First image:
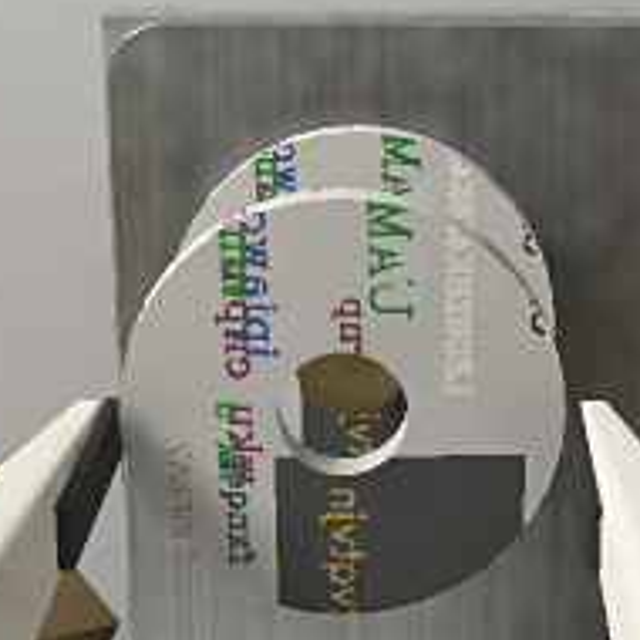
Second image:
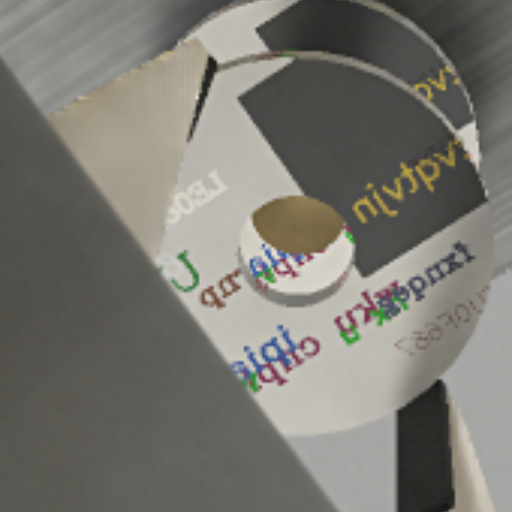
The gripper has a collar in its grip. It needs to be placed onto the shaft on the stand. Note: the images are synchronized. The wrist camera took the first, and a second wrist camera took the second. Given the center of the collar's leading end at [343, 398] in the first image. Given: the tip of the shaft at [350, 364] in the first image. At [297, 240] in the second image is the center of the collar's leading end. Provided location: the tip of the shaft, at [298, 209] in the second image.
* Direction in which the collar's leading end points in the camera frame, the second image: [-0.02, -0.26, 0.96]
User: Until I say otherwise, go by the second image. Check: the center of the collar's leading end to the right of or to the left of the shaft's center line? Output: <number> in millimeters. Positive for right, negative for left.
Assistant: 0
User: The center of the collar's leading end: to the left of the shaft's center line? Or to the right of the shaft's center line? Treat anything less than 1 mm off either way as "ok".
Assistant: ok
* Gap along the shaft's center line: 10 mm
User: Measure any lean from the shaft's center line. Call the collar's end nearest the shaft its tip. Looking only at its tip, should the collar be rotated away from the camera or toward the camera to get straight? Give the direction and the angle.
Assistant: Toward the camera, 4°
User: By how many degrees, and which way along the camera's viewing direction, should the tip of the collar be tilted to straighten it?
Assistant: 4° toward the camera
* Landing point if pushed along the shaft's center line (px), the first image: [350, 369]
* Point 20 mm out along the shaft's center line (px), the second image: [287, 279]
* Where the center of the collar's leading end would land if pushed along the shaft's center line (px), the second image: [302, 207]
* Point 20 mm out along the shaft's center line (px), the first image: [335, 426]
